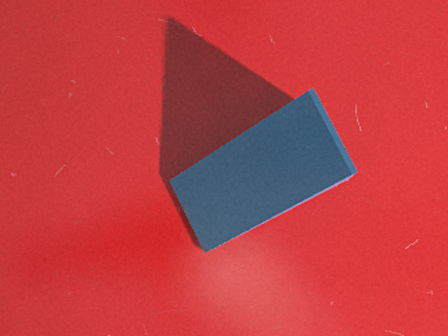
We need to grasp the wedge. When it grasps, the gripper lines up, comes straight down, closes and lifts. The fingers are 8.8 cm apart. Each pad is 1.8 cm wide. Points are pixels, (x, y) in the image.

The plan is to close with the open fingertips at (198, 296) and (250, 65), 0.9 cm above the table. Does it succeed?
No
